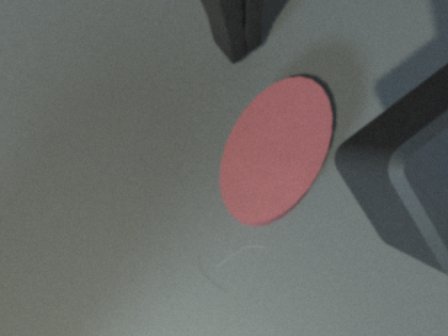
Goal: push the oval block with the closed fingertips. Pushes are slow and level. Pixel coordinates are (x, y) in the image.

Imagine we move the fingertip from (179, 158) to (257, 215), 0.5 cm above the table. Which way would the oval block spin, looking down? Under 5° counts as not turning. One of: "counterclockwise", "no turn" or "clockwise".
counterclockwise

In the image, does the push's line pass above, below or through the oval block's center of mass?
Below it

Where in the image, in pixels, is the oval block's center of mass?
(276, 153)

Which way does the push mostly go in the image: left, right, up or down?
right
